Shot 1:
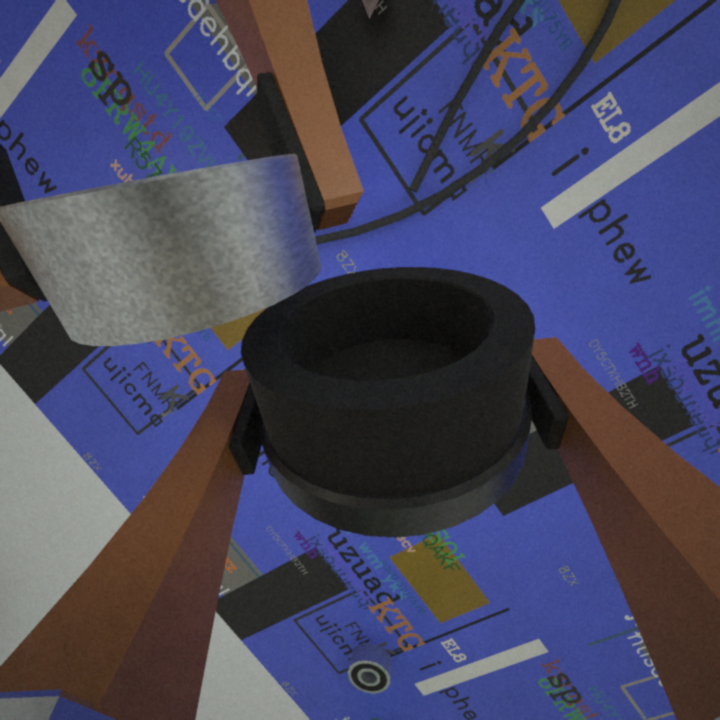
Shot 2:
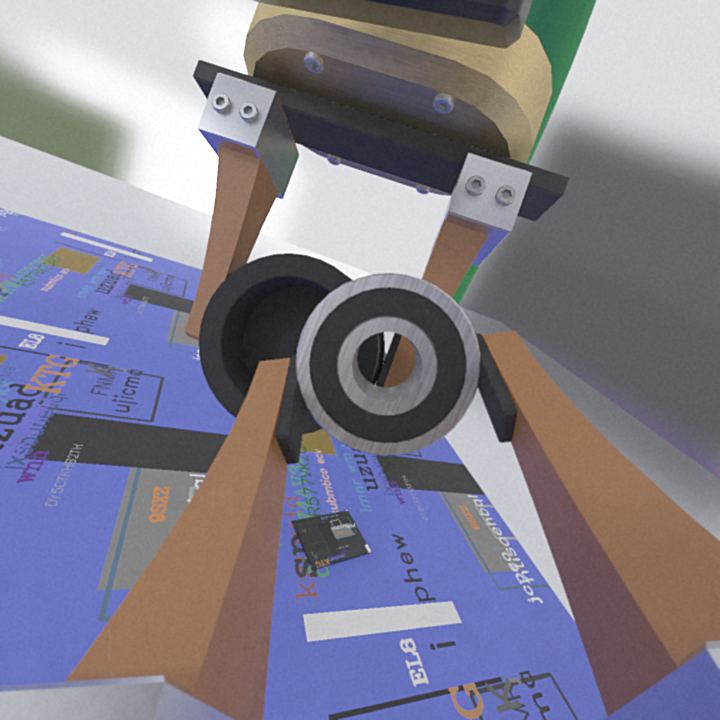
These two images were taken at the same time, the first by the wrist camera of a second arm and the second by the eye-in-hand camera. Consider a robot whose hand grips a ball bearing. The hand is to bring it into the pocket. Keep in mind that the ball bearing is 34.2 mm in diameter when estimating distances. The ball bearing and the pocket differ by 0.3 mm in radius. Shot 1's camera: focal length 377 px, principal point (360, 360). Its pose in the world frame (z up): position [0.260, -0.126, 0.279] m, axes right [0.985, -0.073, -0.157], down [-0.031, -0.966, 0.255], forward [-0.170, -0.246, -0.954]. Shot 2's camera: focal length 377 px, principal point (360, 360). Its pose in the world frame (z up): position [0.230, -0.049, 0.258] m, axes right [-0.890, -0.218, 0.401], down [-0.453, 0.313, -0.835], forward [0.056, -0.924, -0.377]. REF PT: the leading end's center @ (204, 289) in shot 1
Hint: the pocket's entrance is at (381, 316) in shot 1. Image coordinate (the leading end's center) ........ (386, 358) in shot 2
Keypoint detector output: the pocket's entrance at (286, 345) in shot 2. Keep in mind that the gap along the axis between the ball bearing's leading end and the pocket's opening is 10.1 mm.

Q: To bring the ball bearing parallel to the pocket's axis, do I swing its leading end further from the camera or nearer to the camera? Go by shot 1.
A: Further
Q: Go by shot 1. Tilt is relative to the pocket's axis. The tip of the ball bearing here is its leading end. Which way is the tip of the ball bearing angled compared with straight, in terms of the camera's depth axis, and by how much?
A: Toward the camera, 4°
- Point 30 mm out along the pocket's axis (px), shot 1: (360, 98)
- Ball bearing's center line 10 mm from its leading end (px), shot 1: (176, 216)
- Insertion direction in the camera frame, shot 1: [0.12, 0.83, 0.54]
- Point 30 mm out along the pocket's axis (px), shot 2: (240, 342)
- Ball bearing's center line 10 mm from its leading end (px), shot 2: (386, 364)
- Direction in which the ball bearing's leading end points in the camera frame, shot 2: [0.06, -0.10, 0.99]
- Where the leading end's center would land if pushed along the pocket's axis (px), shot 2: (386, 357)
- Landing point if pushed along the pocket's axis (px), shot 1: (226, 349)
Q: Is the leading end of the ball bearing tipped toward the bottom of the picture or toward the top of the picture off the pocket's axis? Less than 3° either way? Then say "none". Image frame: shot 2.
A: Up
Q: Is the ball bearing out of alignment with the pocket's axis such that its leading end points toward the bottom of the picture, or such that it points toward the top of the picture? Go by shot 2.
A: Up
